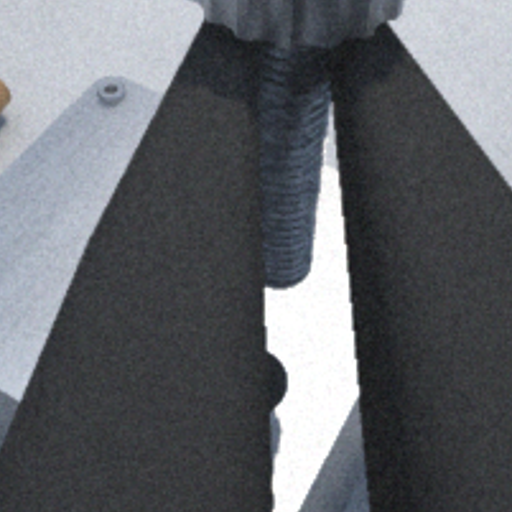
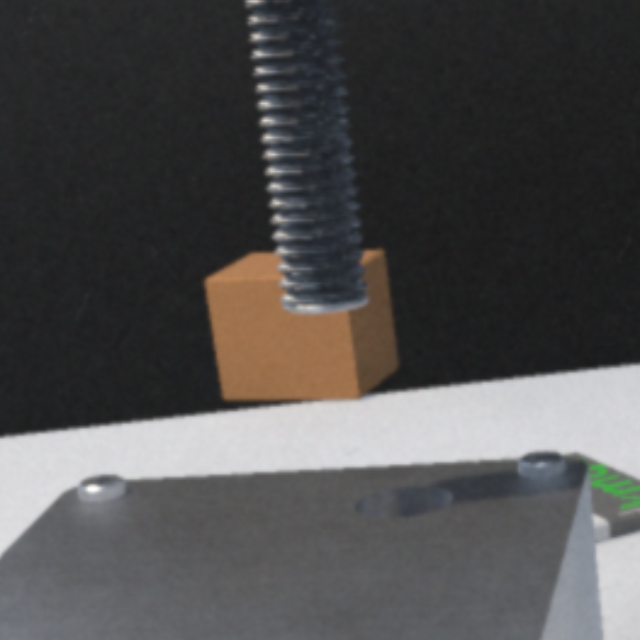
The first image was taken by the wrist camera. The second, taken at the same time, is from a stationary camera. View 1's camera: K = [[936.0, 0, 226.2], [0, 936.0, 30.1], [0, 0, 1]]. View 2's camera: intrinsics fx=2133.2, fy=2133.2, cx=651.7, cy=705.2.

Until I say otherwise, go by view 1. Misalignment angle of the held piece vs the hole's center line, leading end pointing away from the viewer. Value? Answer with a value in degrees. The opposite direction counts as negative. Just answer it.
+1
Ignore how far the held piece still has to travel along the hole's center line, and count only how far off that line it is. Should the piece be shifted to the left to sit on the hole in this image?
Yes
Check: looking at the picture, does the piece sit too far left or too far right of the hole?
Too far right
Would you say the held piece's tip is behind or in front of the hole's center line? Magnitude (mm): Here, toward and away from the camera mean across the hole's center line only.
5 mm behind
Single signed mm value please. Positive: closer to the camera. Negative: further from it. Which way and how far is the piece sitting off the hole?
-5
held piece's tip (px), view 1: [277, 261]
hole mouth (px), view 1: [251, 380]
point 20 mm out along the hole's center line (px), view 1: [253, 306]
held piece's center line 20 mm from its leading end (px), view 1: [283, 170]
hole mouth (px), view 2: [403, 501]
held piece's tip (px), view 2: [325, 304]
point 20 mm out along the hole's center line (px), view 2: [382, 331]
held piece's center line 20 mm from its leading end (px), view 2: [305, 120]
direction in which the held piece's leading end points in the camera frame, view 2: [0.05, 0.92, 0.38]
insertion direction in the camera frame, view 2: [0.07, 0.91, 0.40]
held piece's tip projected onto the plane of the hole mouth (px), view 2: [352, 503]
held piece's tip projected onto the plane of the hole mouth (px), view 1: [273, 350]
